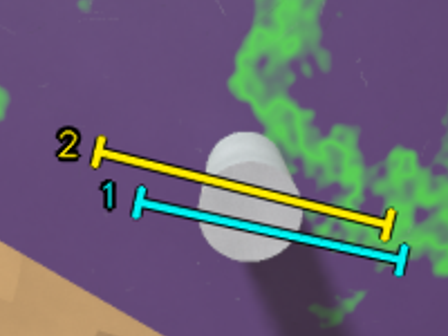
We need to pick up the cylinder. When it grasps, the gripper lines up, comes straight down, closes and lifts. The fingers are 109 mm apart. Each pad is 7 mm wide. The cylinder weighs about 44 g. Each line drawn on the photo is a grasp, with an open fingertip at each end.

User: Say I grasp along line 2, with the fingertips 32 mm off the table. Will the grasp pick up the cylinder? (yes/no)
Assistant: yes
